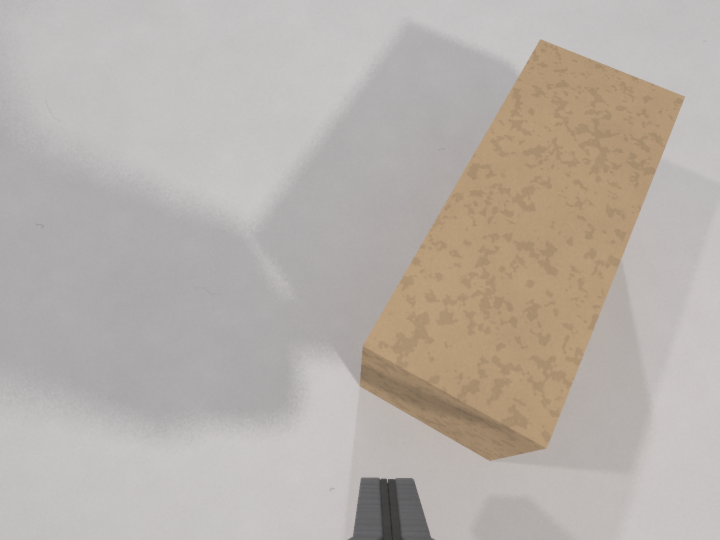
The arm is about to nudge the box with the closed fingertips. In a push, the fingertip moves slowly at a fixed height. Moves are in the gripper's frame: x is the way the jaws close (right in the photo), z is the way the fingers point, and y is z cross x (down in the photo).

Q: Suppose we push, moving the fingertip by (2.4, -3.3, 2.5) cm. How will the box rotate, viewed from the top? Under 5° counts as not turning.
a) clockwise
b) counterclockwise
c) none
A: c

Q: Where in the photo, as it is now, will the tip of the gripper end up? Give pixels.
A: (460, 362)

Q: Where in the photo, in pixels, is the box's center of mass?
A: (515, 247)

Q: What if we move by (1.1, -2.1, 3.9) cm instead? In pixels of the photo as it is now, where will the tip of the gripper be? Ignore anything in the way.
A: (412, 375)
